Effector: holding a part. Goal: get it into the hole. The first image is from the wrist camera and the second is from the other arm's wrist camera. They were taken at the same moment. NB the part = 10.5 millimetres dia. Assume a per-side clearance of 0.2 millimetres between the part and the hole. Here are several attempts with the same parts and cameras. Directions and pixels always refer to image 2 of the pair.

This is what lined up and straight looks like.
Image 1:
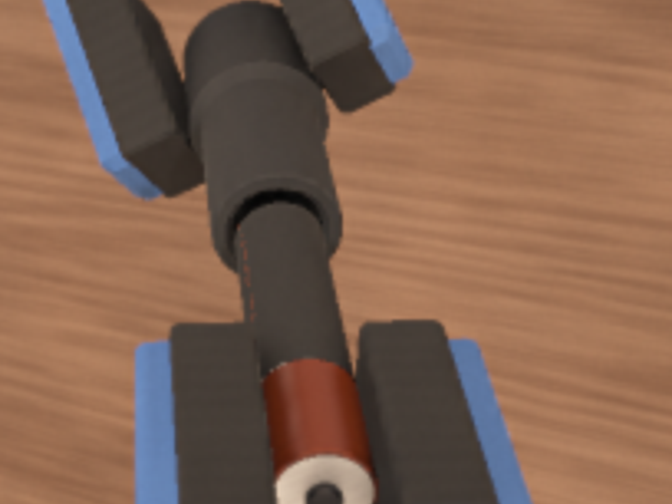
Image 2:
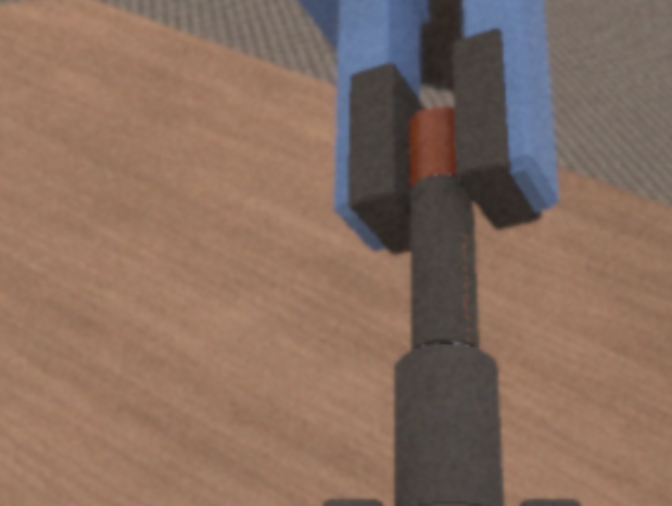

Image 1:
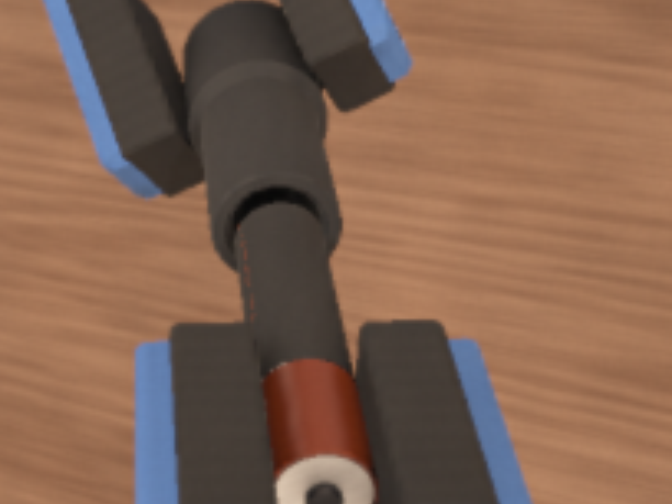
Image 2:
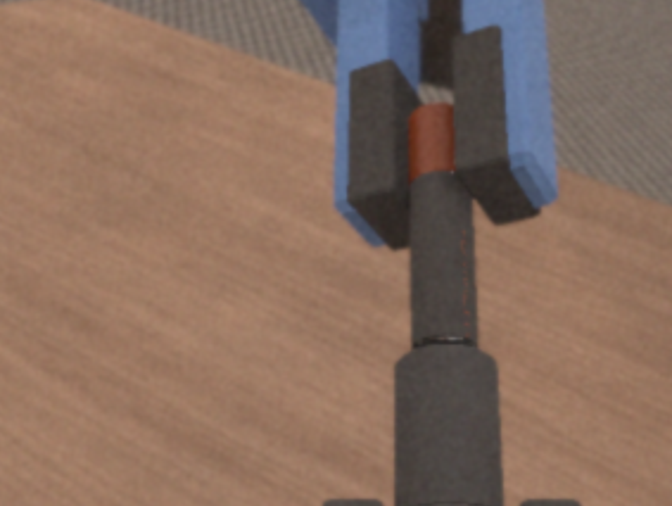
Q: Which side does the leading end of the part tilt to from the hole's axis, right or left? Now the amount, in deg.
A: 0 degrees
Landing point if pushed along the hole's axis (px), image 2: [445, 365]
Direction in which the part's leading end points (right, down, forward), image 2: [-0.03, 0.90, -0.44]

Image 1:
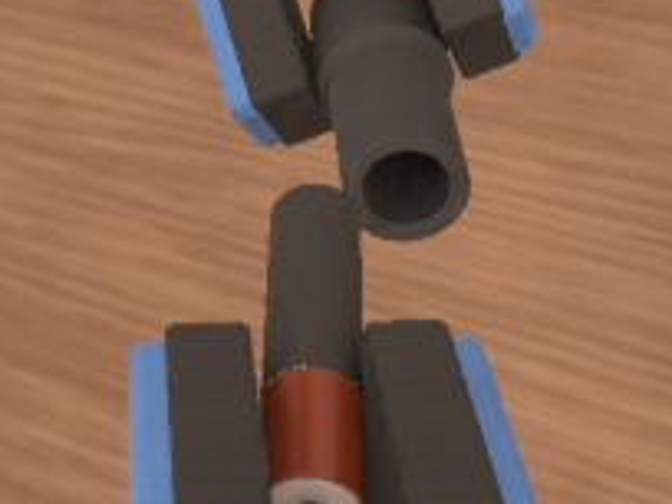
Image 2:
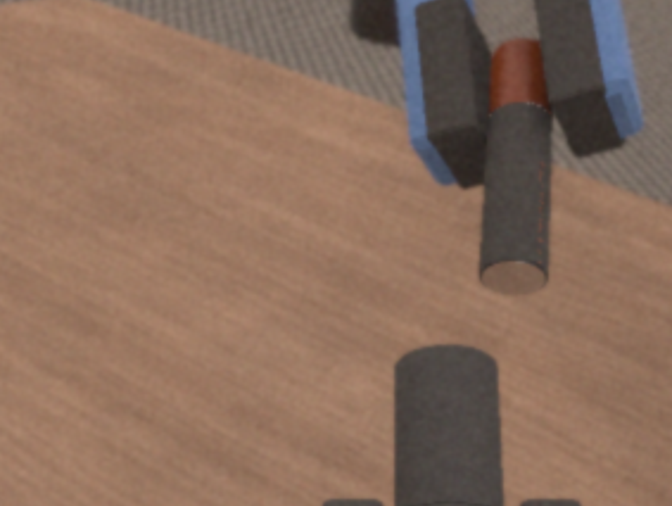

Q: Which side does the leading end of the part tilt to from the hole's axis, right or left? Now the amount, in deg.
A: Left, 5 degrees
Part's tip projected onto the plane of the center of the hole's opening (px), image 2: [516, 343]
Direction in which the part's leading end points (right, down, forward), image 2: [-0.12, 0.87, -0.47]
